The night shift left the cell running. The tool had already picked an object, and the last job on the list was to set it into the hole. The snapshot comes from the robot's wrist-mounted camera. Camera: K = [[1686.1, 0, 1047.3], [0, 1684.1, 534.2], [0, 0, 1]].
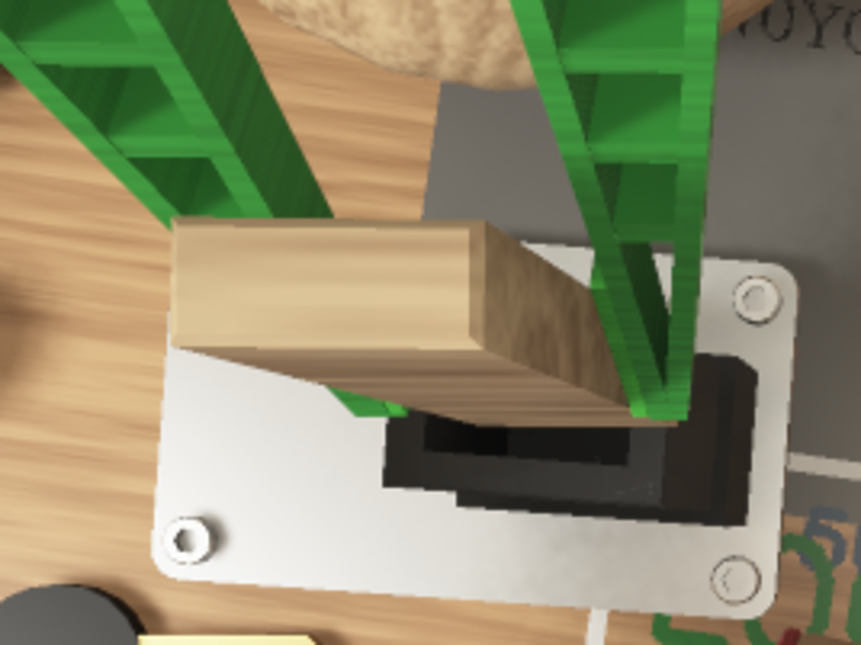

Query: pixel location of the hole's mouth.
[529, 413]
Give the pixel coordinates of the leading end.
[582, 386]
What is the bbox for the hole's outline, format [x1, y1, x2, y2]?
[423, 360, 634, 466]
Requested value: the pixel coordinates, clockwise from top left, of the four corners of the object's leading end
[491, 352], [673, 354], [672, 420], [491, 419]
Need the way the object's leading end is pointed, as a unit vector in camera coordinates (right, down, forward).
[-0.02, 0.02, 1.00]
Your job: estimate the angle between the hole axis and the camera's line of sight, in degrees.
14 degrees
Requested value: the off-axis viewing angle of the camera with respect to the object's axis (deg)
15 degrees
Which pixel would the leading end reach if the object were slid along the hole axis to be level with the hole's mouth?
[588, 388]
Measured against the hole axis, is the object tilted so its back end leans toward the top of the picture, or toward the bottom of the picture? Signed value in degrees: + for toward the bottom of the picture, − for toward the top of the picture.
-1
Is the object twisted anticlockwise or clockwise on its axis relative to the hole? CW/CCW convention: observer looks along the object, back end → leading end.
anticlockwise
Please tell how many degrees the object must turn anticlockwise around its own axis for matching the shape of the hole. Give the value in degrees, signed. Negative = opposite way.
-4
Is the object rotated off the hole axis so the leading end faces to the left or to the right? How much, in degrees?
right, 2 degrees
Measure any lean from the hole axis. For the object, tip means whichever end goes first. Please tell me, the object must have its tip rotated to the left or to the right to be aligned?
To the left.
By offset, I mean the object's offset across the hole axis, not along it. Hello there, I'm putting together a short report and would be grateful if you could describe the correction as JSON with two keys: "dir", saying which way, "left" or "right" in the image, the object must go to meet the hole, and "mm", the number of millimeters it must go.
{"dir": "left", "mm": 6.3}
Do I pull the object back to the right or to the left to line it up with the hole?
left
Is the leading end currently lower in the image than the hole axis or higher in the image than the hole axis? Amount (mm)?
higher, 2.7 mm
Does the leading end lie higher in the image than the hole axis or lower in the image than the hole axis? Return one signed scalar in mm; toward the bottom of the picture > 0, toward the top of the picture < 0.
-2.7
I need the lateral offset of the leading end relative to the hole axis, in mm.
6.8 mm
